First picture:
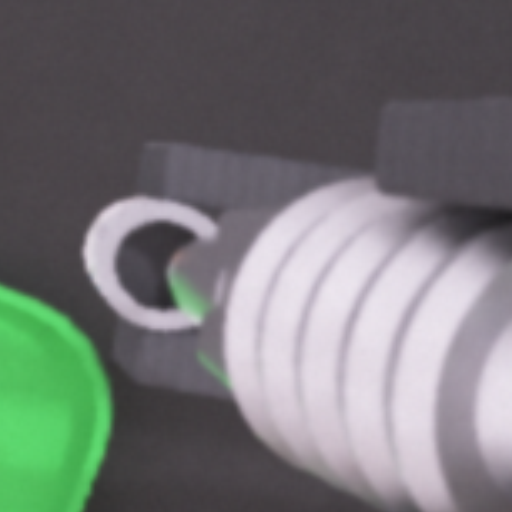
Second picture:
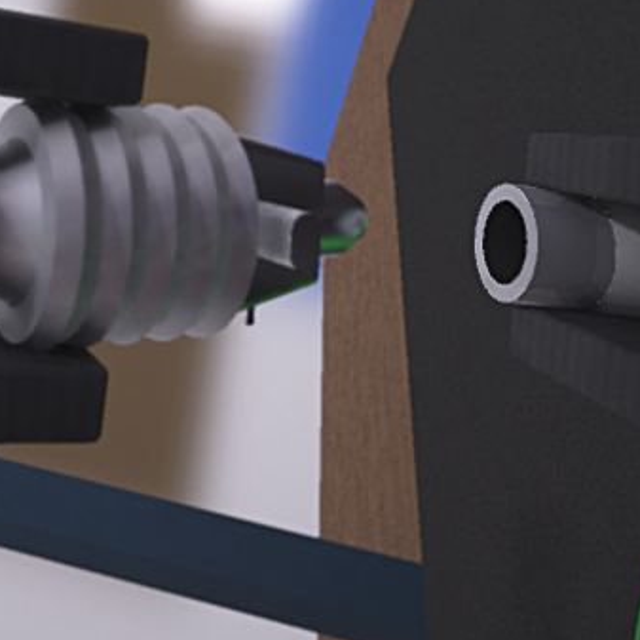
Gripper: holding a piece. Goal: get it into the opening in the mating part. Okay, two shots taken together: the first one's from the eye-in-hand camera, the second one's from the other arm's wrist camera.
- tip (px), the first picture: (194, 272)
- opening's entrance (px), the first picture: (162, 265)
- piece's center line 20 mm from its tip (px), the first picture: (304, 309)
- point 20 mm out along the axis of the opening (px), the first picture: (180, 277)
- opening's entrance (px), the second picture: (503, 242)
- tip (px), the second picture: (351, 217)
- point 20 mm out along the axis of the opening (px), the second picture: (374, 227)
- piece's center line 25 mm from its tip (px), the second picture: (214, 218)
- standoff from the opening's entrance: 24 mm
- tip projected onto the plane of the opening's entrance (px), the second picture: (507, 235)
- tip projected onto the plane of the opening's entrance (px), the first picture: (171, 258)

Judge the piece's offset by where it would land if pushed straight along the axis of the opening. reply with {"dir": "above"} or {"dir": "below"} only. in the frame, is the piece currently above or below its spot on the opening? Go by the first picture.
{"dir": "above"}

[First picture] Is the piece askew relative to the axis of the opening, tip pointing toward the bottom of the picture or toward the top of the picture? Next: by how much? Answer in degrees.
up, 7°

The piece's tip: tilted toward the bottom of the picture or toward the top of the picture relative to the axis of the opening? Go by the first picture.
up

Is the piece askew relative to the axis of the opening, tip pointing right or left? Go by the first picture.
left

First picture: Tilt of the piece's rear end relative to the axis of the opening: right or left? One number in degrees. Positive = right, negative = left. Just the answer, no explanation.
25

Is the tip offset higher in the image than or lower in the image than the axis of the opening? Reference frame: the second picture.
higher

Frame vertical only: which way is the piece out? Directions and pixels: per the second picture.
Toward the top
